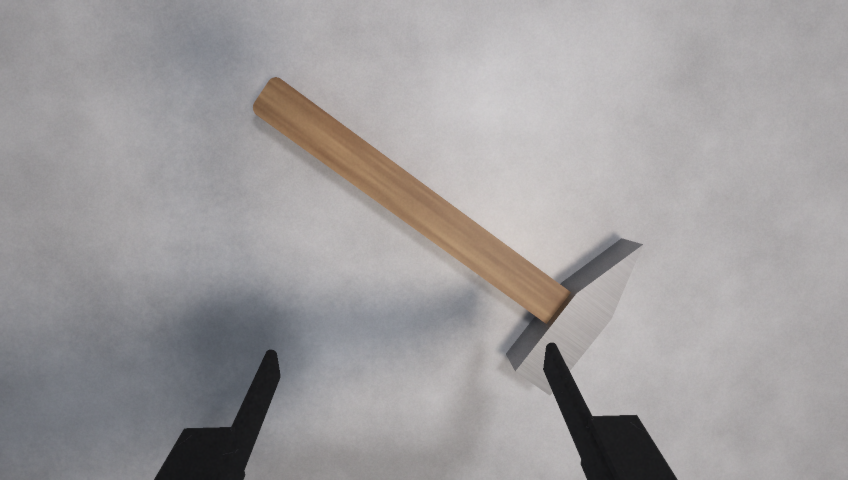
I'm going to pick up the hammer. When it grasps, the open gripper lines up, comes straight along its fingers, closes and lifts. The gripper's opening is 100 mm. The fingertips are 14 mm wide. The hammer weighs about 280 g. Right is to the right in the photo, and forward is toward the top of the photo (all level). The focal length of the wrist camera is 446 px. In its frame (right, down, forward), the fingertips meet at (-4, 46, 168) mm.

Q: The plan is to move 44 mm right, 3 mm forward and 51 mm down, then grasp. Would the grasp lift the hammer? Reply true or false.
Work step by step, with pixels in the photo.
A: Open fingertips: (399, 315) and (601, 310)
Their height above the table: 17 mm
Way in: a finger hits the hammer at (605, 325).
Answer: false

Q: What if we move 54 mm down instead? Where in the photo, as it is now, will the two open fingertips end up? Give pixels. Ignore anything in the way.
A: (310, 319) and (512, 314)

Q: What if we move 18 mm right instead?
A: (326, 364) and (590, 357)
